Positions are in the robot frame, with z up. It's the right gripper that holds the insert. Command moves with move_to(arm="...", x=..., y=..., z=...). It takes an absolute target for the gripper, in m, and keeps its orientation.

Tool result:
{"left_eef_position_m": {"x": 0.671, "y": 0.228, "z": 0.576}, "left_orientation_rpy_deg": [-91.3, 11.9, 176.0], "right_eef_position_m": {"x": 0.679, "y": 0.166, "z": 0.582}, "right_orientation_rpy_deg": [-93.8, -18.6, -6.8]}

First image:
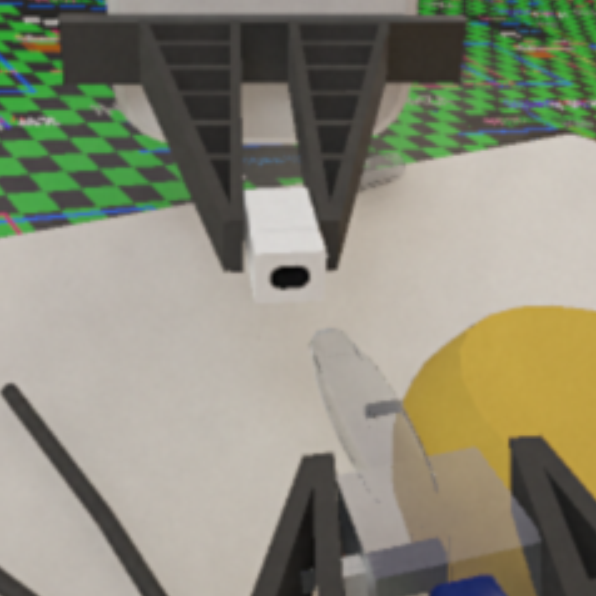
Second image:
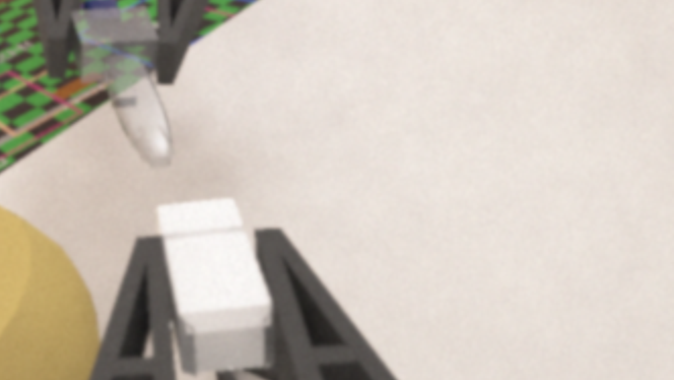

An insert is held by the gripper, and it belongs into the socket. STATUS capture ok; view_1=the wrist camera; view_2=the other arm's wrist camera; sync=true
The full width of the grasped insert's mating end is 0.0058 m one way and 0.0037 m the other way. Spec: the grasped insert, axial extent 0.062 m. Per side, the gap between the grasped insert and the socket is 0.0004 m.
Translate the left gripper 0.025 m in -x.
move_to(arm="left", x=0.646, y=0.228, z=0.576)
